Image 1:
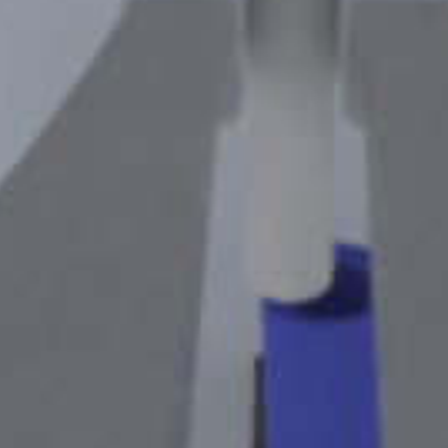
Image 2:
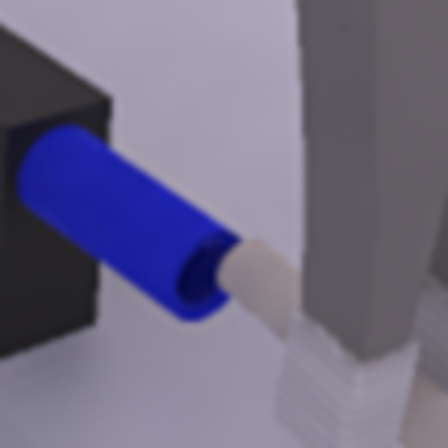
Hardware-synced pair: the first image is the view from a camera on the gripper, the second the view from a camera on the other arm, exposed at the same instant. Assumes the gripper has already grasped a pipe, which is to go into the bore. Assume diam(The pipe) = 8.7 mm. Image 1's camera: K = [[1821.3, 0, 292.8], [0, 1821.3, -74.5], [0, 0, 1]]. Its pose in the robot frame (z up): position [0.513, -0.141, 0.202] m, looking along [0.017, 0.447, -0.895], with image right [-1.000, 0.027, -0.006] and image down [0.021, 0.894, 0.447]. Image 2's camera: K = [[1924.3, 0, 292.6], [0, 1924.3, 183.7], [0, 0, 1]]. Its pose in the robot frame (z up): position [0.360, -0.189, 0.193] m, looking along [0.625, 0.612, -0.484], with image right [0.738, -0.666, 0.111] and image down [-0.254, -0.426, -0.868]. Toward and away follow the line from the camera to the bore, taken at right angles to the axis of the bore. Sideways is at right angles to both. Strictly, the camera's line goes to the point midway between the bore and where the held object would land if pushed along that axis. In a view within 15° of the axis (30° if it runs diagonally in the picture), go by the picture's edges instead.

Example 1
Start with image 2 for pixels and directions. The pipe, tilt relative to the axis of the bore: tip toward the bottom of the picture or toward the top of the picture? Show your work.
Tip at (243, 265)
30 mm back along its center line: (386, 387)
If it were straight, that would be at (395, 370)
The difference has a component of 19.1 px toward the bottom of the picture
At about 7.81 px/mm, that's 19.1 / 7.81 = 2.4 mm
Its back end leans asin(2.4 / 30) = 5° that way, so its tip points toward the top of the picture
So: up

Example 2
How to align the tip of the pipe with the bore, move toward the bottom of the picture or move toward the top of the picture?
down

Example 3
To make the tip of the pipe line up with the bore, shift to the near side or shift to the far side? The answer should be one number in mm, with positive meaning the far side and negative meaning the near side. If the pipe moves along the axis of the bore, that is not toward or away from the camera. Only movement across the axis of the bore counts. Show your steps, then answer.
Image 2: tip at (243, 265), bore at (207, 277)
Image 1: tip at (288, 276), bore at (329, 283)
Let g be the gap along the axis, d the offset away from image 2's camera, and s the offset downward in image 2
s ≈ -4.2 mm
In image 2 it looks 3.0 mm out along the axis: 0.78 g + 0.62 d + 0.01 s = 3.0
In image 1 it looks -4.1 mm across the axis (right is positive): -0.74 d + 0.67 s = -4.1
Solving: g = 2.5 mm, d = 1.7 mm
So: -1.7
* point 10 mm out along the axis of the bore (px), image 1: (327, 202)
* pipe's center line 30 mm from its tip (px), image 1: (292, 5)
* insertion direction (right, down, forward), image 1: [0.03, 0.89, 0.45]
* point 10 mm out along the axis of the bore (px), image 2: (255, 311)
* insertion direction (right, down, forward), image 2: [-0.67, -0.43, 0.61]
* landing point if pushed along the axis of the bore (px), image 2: (232, 256)
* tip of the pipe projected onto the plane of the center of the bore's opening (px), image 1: (289, 295)

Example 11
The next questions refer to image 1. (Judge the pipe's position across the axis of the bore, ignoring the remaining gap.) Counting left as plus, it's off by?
4.2 mm
